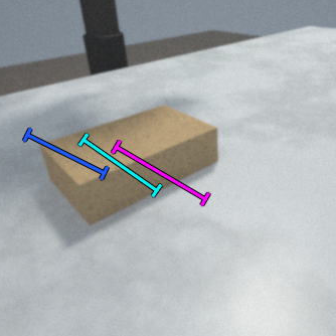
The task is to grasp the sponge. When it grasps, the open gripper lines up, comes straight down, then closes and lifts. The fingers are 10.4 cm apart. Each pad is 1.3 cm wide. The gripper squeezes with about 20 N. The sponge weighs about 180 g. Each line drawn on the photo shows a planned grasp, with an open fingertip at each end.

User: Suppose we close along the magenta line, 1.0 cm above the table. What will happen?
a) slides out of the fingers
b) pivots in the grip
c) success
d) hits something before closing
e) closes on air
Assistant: d
